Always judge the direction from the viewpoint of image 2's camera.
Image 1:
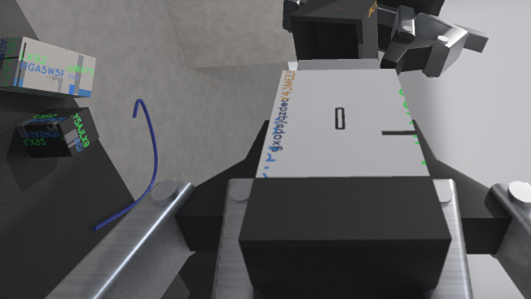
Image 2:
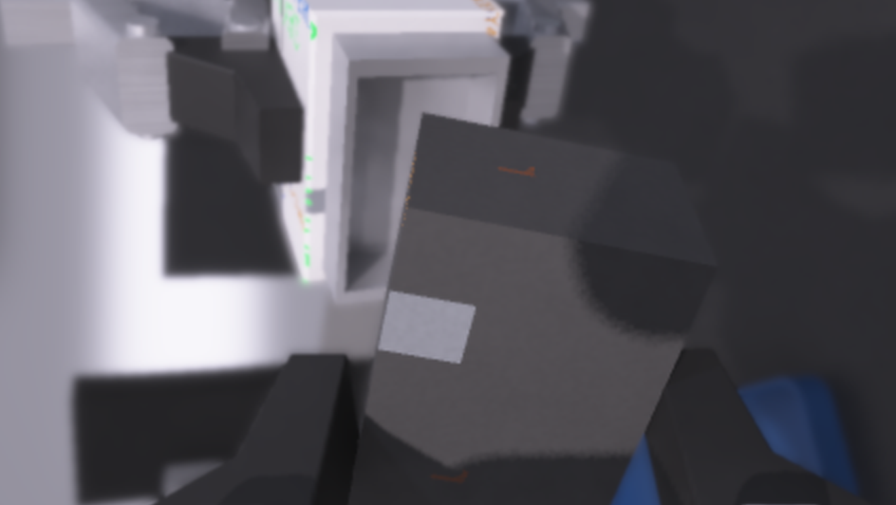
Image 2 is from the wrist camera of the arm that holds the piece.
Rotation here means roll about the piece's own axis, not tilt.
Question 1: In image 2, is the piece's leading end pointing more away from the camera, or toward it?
Away
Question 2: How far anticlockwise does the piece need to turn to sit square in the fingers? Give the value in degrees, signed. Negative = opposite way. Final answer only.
14
